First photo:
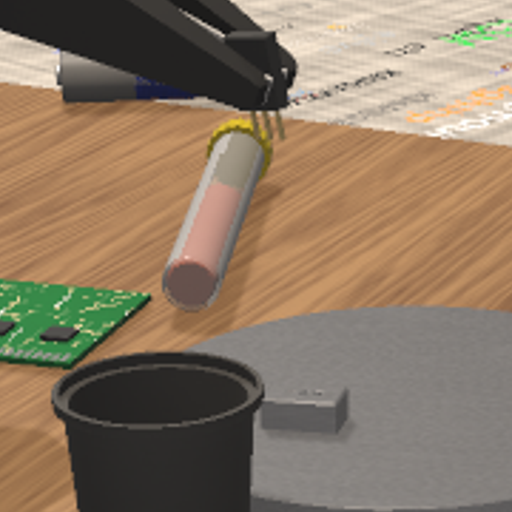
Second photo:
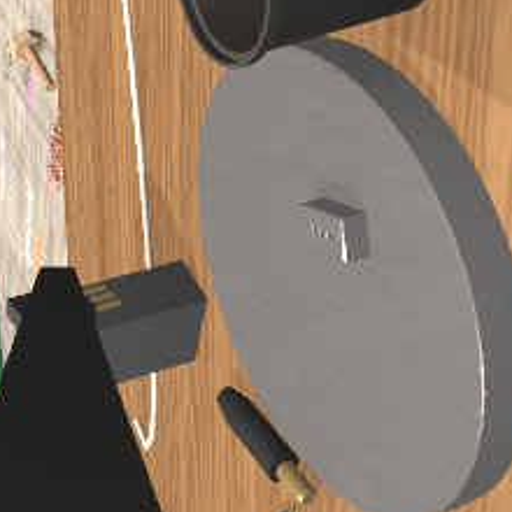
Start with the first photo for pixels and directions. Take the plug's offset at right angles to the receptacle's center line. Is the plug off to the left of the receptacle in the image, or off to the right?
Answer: It's off to the left.

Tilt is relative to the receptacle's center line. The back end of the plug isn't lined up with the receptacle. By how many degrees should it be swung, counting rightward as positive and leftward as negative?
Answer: +9°

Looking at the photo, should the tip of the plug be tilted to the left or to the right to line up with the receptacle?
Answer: To the left.
